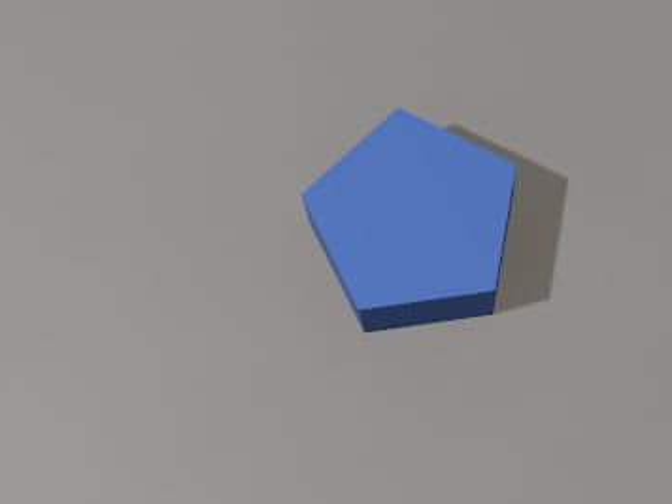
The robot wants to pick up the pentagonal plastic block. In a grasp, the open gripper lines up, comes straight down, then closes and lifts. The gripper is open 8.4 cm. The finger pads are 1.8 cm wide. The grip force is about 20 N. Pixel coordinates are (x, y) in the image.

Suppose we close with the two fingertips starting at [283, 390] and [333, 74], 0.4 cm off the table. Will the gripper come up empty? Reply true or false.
true
